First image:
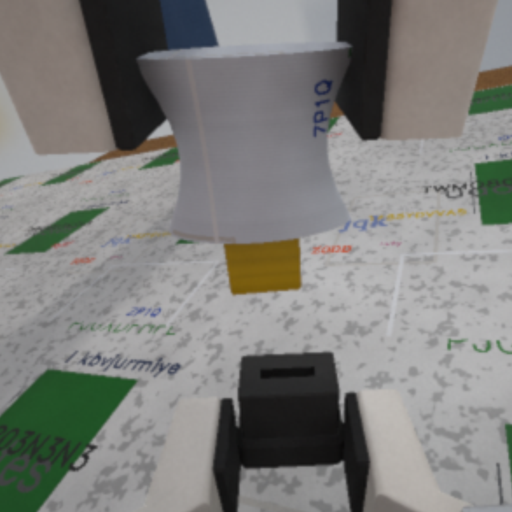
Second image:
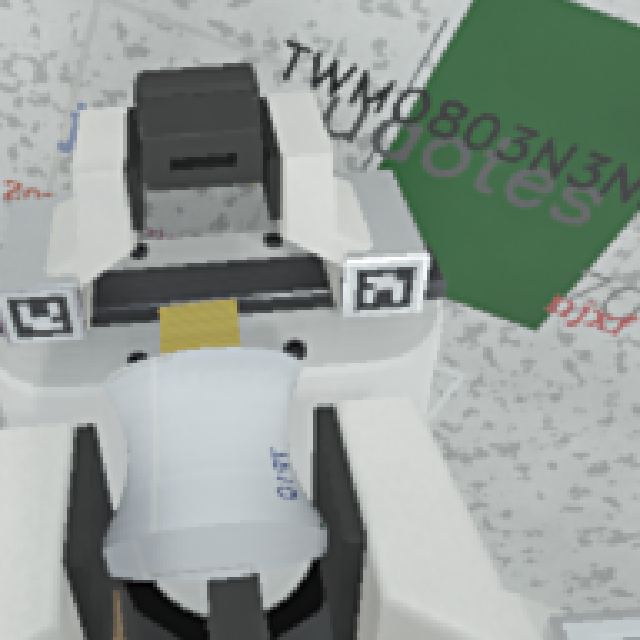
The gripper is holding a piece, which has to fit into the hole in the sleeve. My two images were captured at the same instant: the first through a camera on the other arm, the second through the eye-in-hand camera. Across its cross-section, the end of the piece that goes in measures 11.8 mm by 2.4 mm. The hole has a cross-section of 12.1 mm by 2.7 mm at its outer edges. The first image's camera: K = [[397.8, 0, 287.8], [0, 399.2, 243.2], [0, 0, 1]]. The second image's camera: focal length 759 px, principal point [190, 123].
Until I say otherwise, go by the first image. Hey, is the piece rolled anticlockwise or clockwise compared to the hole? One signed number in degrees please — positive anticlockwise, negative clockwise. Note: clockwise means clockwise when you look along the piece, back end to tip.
3
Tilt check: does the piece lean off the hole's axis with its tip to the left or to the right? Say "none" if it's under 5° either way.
none
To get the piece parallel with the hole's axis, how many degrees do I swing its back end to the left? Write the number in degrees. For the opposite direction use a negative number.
-1
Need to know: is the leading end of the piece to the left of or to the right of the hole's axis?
Left
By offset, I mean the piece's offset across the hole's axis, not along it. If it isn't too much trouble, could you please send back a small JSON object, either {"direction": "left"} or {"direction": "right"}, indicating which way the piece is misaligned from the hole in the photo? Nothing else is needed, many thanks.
{"direction": "left"}
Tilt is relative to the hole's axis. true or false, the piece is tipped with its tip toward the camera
false
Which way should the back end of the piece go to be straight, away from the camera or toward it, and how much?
Away from the camera, 2 degrees.
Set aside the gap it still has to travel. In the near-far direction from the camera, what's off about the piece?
It's too near the camera.
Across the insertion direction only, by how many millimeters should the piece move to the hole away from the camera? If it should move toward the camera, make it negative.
+7.1 mm
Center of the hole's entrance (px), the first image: [287, 372]
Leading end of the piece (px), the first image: [266, 288]
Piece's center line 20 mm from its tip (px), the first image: [256, 178]
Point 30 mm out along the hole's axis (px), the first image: [282, 257]
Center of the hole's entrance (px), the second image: [203, 162]
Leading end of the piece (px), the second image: [198, 307]
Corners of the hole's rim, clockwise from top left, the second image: [169, 158], [236, 153], [236, 165], [170, 171]
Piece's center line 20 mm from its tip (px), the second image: [205, 423]
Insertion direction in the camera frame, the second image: [-0.05, -0.53, 0.85]
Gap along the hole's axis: 28.4 mm
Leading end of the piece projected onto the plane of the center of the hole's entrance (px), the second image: [189, 195]
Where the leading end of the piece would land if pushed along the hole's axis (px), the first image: [274, 400]
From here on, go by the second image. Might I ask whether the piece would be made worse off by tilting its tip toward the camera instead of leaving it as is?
Yes
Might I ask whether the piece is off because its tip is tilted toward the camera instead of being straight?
Yes
